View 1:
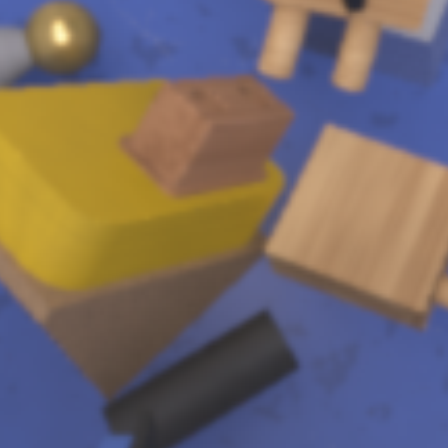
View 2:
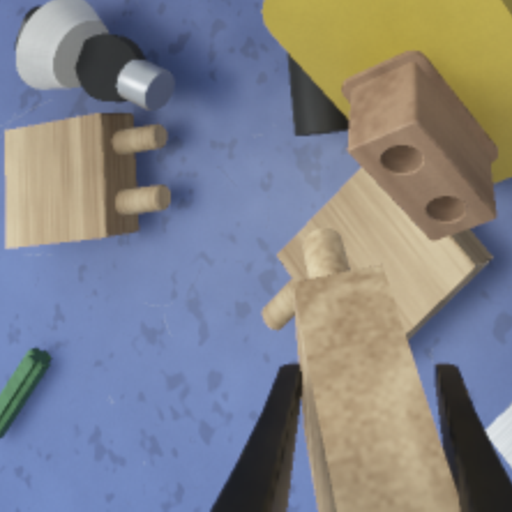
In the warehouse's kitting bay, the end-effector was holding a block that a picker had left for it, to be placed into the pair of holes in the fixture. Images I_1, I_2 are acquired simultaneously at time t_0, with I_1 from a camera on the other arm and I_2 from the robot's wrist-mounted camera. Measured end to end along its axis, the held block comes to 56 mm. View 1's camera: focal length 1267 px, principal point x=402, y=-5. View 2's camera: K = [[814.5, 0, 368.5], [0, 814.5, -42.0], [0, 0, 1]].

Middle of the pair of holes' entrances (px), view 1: x=233, y=98
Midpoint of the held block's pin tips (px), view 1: x=311, y=80
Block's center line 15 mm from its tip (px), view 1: x=330, y=13
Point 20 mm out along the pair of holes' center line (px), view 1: x=276, y=25
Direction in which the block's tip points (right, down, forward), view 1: [-0.28, 0.95, 0.12]
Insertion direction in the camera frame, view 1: [-0.52, 0.82, 0.26]
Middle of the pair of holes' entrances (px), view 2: x=424, y=185
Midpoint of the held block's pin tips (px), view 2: x=323, y=276
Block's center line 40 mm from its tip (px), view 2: x=375, y=492
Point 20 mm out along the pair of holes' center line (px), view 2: x=428, y=274
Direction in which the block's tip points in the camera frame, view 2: [-0.23, -0.42, 0.88]
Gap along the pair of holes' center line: 18.7 mm
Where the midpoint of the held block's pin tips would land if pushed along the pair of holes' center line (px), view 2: x=330, y=194
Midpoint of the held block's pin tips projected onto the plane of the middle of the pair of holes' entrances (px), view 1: x=267, y=150
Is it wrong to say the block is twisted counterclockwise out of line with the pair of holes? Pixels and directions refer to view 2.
Yes
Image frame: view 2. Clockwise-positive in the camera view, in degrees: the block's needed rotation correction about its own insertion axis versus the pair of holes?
-32.6°
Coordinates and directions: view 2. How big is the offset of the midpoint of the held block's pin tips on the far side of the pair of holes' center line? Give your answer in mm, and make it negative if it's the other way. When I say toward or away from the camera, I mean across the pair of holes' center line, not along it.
3.4
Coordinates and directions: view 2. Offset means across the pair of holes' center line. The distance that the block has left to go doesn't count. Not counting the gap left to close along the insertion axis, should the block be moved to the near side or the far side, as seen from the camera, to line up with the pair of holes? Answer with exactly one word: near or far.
near
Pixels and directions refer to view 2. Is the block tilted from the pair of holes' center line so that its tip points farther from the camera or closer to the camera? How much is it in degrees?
Farther, 9.3°
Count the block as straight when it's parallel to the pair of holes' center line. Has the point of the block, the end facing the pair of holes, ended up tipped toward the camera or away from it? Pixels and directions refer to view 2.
Away from it
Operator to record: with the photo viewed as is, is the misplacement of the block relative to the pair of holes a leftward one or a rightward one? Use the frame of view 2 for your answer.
Leftward
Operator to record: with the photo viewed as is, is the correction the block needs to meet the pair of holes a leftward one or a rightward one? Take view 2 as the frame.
Rightward
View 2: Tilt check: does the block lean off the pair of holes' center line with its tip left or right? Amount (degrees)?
Left, 14.8°
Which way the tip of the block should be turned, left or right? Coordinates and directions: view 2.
It should be turned to the right.
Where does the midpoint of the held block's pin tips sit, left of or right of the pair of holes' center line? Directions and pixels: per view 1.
Right
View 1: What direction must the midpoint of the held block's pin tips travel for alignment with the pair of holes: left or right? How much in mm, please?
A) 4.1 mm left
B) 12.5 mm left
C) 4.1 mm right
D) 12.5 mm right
B
